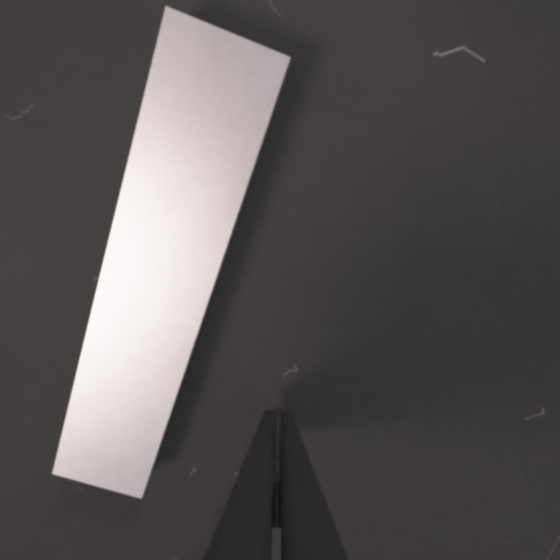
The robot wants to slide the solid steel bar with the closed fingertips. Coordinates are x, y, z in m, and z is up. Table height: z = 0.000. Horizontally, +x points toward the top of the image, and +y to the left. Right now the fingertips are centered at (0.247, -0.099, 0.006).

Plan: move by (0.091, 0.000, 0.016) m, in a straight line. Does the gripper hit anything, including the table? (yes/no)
no

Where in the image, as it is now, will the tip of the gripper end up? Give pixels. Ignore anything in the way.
(277, 113)

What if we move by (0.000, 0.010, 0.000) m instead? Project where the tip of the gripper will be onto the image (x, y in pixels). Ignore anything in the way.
(245, 427)
